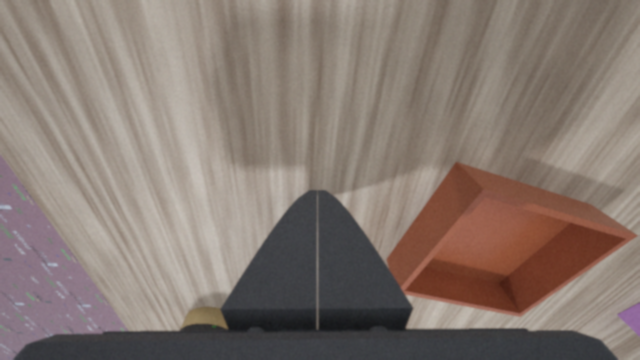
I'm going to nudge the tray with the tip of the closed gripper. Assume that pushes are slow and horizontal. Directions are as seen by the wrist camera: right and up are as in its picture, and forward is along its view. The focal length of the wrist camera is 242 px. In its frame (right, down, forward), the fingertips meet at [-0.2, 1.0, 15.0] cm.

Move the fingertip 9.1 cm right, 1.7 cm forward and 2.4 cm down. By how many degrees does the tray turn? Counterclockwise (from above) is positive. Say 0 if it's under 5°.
0

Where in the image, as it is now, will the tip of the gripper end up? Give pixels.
[449, 230]
